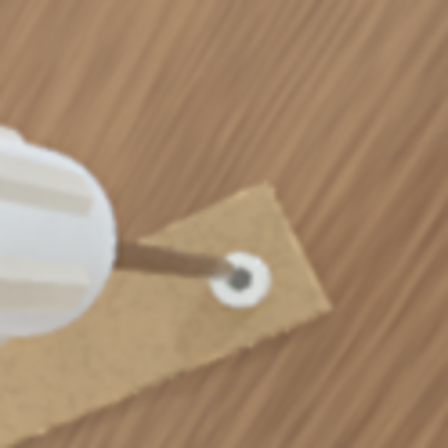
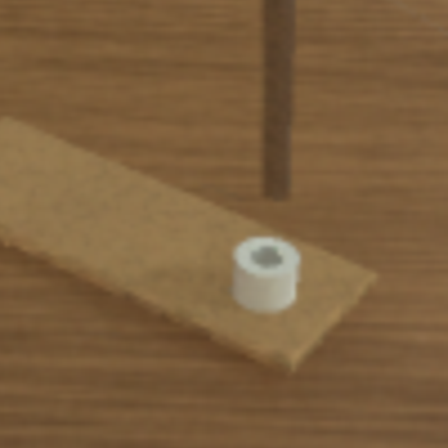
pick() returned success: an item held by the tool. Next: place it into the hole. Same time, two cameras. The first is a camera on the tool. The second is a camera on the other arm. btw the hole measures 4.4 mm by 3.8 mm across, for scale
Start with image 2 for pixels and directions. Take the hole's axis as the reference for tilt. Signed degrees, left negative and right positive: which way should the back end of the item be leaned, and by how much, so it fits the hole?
+5°
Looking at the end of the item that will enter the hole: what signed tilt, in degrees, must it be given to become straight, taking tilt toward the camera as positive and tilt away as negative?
-5°
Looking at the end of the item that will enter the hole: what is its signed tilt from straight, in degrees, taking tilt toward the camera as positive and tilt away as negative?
5°
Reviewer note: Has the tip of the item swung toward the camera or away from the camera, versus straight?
The tip has swung 5° toward the camera.
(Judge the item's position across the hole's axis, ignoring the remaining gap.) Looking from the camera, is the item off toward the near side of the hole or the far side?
Far side
